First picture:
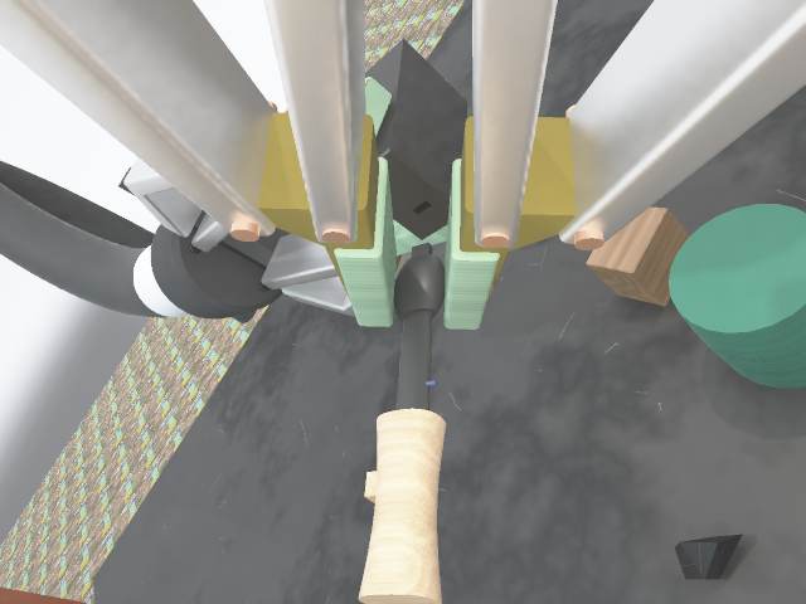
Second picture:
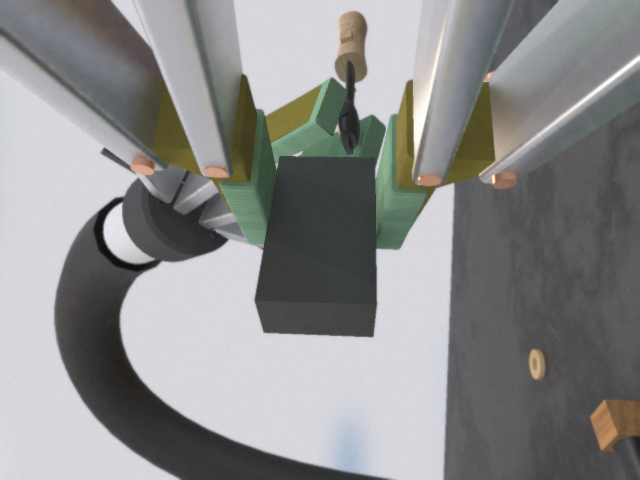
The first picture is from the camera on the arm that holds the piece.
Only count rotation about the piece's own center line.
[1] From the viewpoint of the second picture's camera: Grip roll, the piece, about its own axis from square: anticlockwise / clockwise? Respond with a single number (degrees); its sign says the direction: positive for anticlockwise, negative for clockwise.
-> -25
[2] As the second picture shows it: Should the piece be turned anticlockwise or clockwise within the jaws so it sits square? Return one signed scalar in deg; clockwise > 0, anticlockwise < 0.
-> -25
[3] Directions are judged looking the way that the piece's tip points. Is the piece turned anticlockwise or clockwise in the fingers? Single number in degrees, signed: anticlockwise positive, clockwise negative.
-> 25
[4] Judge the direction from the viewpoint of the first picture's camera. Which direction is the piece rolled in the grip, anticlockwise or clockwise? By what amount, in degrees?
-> 25° anticlockwise
